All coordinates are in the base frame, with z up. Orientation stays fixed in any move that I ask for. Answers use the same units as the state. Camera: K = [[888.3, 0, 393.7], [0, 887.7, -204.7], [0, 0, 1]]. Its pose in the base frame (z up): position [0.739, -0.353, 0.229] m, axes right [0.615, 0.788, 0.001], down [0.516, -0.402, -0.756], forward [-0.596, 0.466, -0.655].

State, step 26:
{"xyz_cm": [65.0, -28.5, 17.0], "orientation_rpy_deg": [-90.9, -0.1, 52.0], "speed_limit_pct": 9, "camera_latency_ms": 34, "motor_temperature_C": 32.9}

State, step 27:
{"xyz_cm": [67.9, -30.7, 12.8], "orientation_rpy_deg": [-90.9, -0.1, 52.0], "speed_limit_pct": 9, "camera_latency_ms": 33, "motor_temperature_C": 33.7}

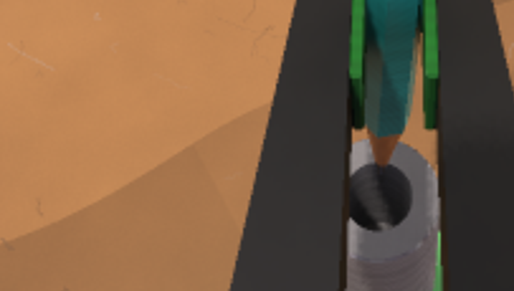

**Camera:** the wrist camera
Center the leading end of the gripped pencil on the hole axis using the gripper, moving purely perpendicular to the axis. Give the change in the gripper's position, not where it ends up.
[0.1, -0.1, 0.0]
